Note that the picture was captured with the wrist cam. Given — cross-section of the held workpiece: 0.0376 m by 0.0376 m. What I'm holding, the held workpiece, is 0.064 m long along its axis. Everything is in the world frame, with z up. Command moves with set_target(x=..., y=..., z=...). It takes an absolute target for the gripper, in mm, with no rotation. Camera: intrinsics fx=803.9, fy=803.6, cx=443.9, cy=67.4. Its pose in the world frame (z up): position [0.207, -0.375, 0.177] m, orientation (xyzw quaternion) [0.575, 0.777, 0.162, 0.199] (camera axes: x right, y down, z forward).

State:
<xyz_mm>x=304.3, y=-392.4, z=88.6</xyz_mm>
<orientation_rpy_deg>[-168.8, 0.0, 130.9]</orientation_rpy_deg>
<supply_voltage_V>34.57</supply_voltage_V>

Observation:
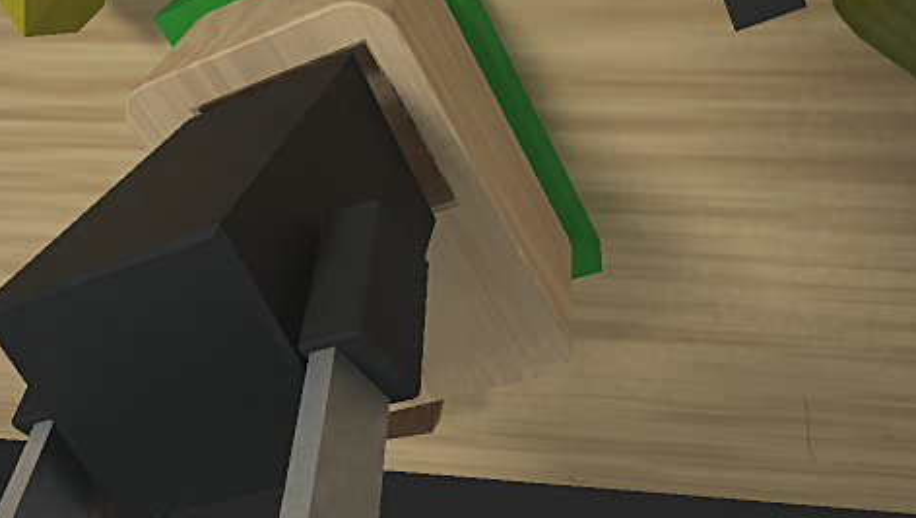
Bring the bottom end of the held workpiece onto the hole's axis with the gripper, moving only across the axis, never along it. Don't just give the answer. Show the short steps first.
Now at x=304.3, y=-392.4, z=88.6
Move by x=-0.3, y=1.7, z=0.0
x: 304.3 - 0.3 = 304.0
y: -392.4 + 1.7 = -390.7
z: 88.6 + 0.0 = 88.6
Answer: set_target(x=304.0, y=-390.7, z=88.6)
